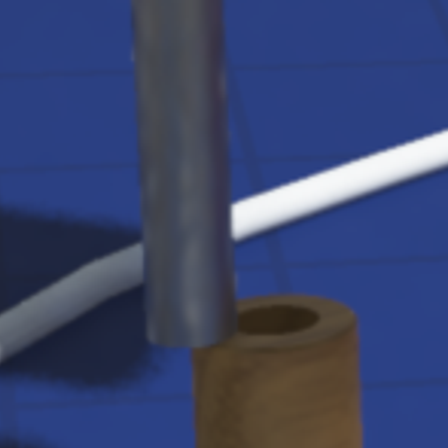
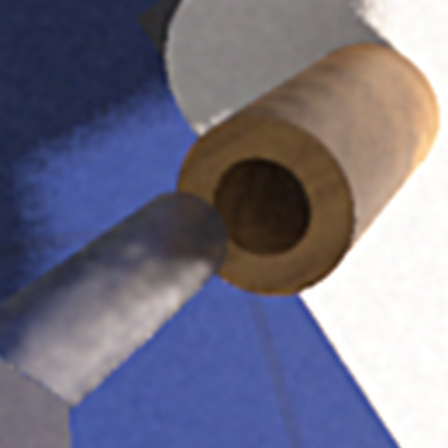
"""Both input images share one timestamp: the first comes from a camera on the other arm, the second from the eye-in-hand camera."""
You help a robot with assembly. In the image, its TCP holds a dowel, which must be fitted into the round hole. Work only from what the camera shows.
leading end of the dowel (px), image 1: (192, 332)
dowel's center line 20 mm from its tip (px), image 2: (89, 312)
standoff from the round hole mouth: 0.2 mm

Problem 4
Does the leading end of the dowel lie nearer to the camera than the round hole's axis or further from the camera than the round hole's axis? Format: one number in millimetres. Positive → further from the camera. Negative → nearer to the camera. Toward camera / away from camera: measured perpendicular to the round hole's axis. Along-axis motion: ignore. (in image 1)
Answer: -2.2

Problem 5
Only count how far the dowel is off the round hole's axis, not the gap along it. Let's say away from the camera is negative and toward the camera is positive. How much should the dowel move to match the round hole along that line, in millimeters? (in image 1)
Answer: -2.2 mm
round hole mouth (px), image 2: (261, 207)
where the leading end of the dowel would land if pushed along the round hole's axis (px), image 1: (192, 333)
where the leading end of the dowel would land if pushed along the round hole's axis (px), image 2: (182, 237)
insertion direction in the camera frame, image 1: [0.00, 0.98, 0.20]
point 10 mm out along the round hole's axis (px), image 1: (269, 215)
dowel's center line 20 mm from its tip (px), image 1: (182, 118)

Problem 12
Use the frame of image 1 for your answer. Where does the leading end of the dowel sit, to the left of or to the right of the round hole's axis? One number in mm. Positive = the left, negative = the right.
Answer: 7.3

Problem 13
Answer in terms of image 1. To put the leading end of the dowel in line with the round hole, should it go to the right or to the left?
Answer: right

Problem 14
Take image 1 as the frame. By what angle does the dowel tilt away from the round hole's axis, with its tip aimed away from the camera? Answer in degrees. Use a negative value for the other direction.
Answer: 0.0
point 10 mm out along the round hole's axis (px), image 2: (224, 239)
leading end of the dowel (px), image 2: (182, 237)
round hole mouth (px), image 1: (274, 320)
